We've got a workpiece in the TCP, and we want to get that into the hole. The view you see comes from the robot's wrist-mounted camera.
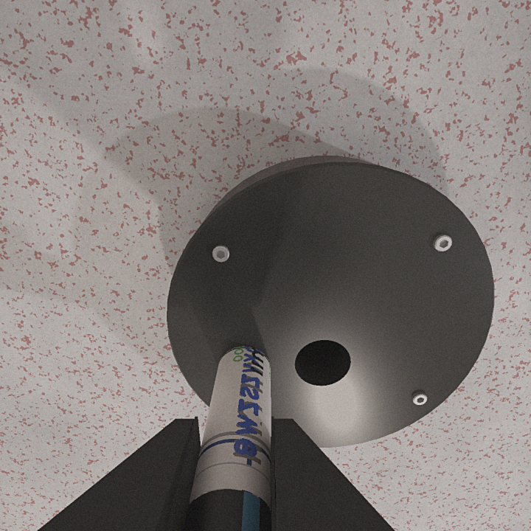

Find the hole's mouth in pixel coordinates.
(322, 363)
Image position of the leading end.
(244, 367)
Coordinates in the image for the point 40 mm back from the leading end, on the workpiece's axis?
(228, 522)
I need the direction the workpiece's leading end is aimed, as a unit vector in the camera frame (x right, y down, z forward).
[0.00, -0.37, 0.93]
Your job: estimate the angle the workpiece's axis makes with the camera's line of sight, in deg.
38°
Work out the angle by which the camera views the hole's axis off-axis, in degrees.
39°
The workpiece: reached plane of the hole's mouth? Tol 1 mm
yes
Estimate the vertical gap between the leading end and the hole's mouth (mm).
0.1 mm
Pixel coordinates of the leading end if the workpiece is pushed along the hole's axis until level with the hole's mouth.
(244, 366)
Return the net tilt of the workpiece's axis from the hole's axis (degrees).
0°
